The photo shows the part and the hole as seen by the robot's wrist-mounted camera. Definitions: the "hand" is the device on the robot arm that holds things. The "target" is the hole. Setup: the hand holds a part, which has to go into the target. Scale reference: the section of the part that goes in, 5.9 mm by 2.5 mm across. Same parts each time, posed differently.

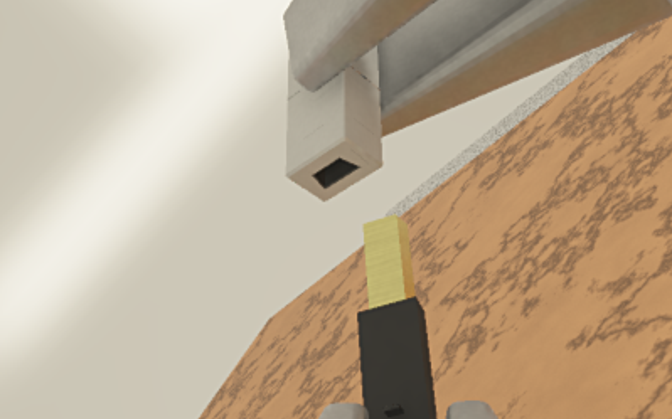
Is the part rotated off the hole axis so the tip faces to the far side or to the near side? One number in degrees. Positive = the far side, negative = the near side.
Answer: 3

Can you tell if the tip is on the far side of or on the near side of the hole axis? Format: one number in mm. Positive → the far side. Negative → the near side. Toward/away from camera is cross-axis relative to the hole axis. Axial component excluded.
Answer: -6.5

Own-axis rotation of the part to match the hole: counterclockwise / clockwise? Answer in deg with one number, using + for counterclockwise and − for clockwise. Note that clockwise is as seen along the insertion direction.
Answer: 21

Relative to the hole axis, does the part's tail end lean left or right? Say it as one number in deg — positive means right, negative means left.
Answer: 2
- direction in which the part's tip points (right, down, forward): [-0.07, -0.83, 0.55]

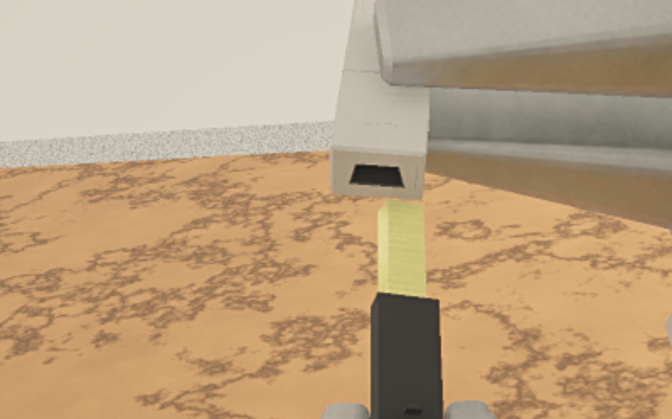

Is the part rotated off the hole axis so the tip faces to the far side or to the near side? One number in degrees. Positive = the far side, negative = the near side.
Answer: -8

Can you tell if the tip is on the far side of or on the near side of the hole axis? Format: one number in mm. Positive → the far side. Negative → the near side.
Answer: 2.1

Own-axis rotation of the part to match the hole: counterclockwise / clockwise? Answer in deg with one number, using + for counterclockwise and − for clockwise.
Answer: 13

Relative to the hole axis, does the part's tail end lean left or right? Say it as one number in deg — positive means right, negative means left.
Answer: 5
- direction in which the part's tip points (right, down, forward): [-0.01, -0.88, 0.47]

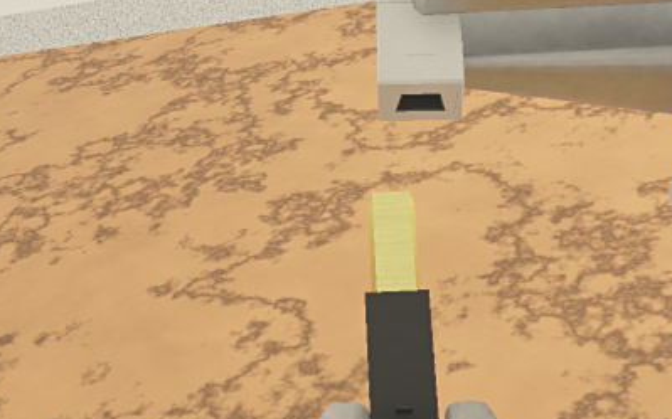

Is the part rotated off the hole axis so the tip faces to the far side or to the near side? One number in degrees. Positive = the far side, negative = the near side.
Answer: -3

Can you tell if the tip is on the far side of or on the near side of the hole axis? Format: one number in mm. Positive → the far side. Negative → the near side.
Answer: -6.8

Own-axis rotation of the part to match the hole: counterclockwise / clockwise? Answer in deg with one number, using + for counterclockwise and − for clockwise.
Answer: 0

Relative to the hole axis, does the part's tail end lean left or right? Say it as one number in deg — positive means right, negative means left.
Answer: 2
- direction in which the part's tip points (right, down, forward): [-0.05, -0.91, 0.41]

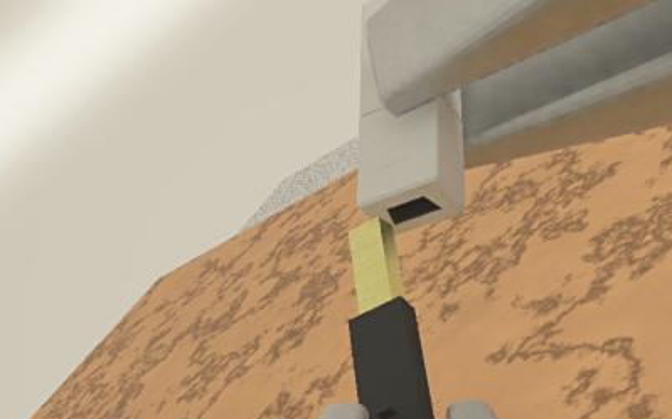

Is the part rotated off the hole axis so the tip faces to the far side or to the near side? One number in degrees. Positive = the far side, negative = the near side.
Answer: 6

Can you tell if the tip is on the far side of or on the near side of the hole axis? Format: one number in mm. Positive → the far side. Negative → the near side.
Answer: 1.7

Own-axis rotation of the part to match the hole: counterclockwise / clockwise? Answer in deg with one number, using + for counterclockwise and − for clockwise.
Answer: -1

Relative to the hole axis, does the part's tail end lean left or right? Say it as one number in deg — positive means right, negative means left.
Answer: 7
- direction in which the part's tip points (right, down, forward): [-0.13, -0.82, 0.56]

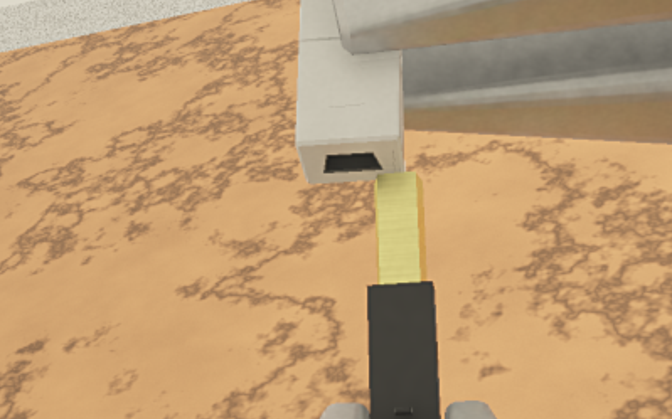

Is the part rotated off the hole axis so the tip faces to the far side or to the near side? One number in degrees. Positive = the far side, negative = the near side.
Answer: -9

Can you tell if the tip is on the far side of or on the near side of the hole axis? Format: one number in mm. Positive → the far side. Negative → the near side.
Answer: 2.5

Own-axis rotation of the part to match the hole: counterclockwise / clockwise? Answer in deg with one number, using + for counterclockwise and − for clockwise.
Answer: -2

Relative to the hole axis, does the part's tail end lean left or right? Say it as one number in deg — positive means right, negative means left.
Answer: 1
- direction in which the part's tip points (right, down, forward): [-0.03, -0.96, 0.27]

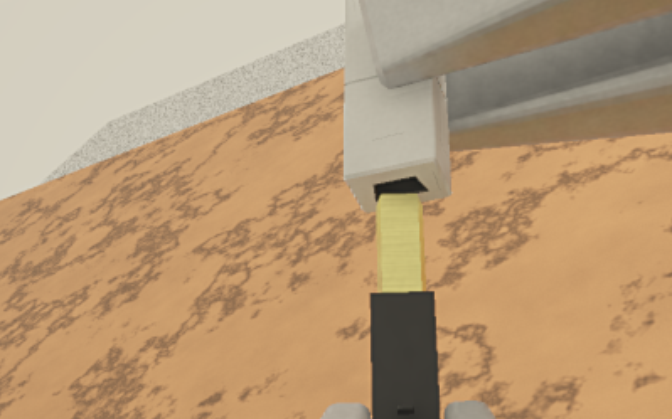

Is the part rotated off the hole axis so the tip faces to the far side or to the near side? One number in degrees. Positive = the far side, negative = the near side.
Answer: -2

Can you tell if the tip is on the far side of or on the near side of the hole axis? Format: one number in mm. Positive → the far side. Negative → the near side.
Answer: 0.2

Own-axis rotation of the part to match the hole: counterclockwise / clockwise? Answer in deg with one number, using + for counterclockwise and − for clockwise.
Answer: 16

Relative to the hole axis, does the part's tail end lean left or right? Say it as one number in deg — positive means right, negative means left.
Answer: 0
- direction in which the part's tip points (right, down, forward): [-0.02, -0.91, 0.42]

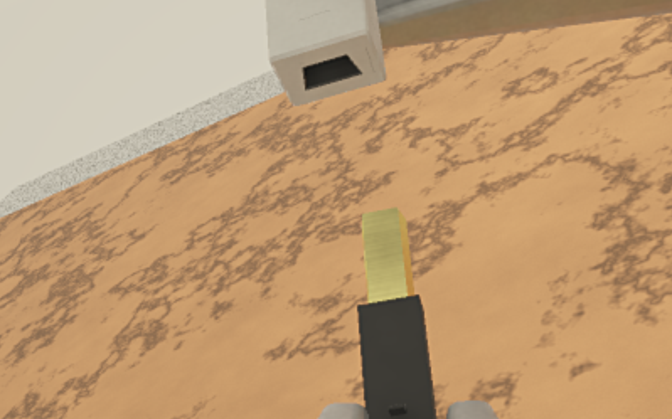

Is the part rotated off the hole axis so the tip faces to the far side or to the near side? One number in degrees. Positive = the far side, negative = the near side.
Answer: 1

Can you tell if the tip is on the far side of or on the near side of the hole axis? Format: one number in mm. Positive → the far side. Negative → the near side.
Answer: 17.4

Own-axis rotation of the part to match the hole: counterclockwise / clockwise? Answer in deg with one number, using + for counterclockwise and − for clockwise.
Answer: 4

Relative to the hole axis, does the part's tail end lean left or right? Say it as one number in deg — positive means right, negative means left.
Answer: -2
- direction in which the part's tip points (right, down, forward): [-0.08, -0.86, 0.51]

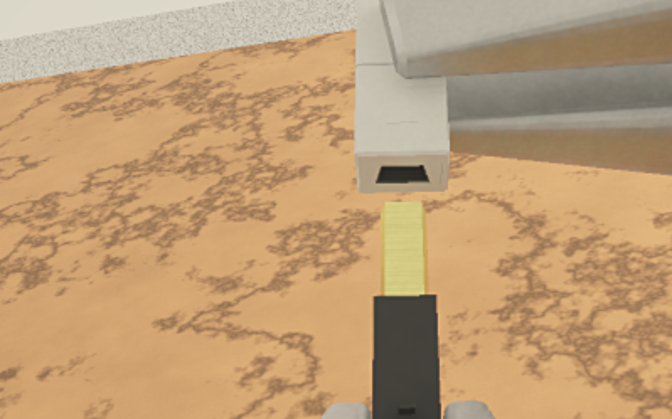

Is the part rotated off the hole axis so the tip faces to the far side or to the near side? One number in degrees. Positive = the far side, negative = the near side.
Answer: 0

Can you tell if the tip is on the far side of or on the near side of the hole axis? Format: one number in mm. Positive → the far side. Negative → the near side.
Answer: 0.0

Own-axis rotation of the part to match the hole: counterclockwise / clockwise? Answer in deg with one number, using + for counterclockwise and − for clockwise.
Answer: 0

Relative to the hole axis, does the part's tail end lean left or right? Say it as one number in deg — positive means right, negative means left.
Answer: 0
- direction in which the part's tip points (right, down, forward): [-0.01, -0.88, 0.47]
